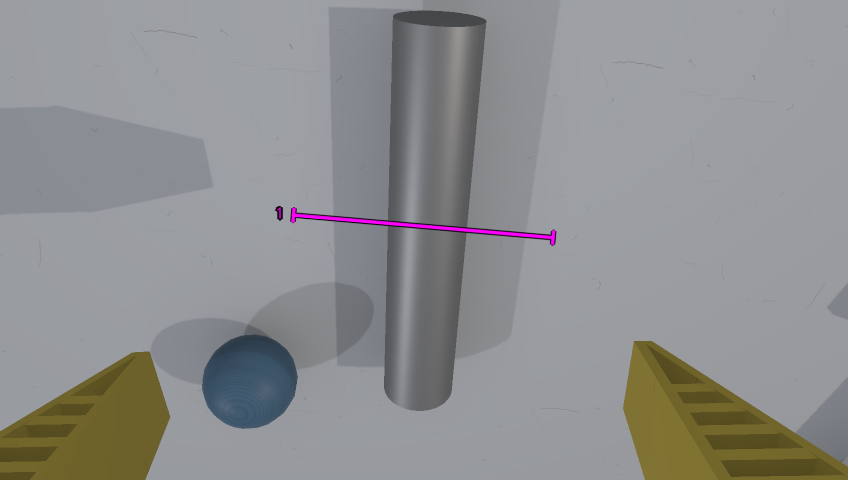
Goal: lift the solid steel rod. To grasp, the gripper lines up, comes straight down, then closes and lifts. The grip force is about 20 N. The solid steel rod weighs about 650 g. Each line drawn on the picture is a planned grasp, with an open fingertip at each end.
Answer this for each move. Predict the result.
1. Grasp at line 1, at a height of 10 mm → It's held firmly, and lifts cleanly.
